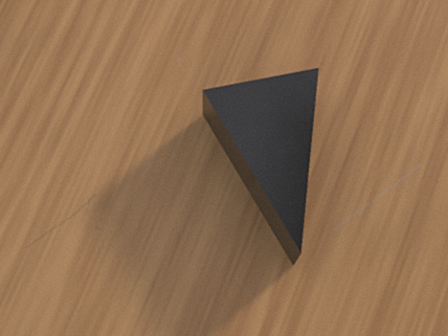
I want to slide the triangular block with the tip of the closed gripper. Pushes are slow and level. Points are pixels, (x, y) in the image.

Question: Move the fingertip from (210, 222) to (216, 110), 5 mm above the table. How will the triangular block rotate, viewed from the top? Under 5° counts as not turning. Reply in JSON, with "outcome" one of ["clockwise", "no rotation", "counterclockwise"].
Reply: {"outcome": "clockwise"}
